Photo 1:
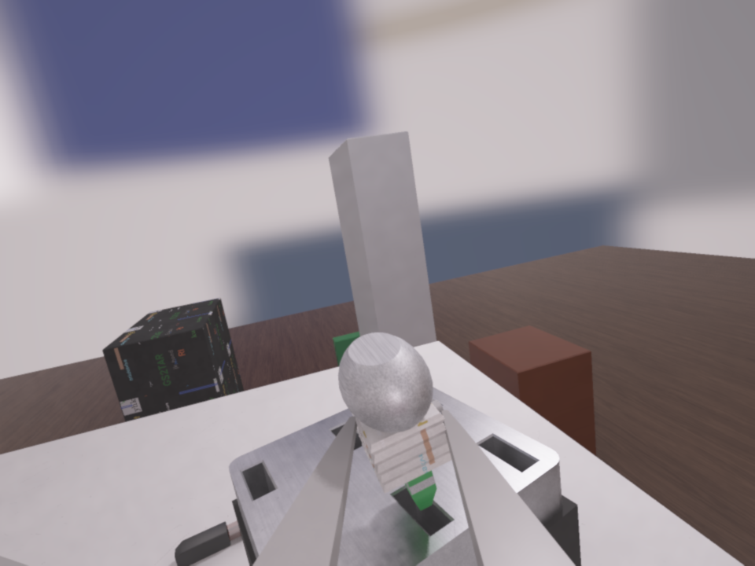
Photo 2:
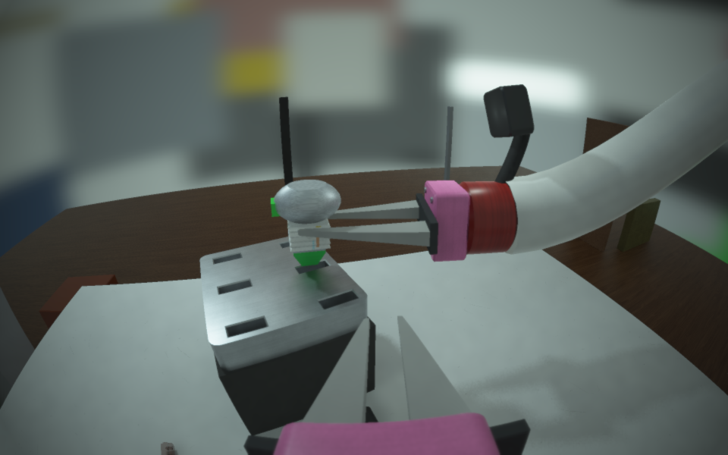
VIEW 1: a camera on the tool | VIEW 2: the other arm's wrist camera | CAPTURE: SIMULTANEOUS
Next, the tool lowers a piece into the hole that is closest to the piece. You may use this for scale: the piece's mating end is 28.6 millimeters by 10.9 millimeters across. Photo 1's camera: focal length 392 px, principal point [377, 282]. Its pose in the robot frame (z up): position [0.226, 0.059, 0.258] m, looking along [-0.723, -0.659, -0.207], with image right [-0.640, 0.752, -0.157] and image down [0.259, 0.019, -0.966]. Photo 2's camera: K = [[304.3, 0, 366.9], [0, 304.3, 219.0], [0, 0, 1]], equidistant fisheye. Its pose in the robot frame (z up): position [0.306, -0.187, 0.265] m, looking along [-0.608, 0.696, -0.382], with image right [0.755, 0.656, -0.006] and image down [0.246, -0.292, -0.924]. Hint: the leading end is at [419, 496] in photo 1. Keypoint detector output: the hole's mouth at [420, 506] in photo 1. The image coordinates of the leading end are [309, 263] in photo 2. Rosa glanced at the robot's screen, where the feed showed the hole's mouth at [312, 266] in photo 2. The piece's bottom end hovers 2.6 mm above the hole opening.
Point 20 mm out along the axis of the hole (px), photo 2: [310, 247]
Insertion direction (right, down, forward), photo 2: [0.01, 0.92, 0.38]
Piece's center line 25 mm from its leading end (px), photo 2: [308, 240]

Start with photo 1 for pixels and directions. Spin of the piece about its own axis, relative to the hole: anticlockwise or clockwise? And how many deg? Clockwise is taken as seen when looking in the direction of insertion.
14 degrees clockwise
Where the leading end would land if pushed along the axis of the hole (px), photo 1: [420, 501]
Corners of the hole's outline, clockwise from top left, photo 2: [295, 267], [324, 259], [329, 265], [299, 273]

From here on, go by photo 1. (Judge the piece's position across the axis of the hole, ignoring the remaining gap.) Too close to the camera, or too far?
Too far.

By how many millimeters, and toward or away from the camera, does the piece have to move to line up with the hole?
3 mm toward the camera.
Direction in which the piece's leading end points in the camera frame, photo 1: [0.27, 0.92, 0.28]
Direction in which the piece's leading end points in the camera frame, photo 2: [-0.07, 0.87, 0.48]
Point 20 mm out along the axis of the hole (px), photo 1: [414, 468]
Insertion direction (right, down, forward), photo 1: [0.16, 0.97, 0.21]

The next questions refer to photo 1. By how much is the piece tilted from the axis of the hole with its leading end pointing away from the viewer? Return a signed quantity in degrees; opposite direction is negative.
4

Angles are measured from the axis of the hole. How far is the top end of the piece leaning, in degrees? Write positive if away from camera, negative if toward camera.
-4°

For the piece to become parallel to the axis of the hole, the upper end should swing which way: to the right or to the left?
Right
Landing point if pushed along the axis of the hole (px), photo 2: [309, 266]

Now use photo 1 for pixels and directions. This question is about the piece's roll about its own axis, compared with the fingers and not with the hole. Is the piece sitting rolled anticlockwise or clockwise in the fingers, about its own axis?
Anticlockwise

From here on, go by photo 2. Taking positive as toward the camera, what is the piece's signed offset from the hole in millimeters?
-1 mm

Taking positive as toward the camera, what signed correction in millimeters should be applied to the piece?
+1 mm

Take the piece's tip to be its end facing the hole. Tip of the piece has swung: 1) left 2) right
1

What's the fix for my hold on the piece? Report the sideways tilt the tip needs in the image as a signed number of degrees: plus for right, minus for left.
3°

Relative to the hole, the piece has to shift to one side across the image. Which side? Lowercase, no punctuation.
right

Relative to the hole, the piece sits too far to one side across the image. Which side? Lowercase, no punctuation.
left
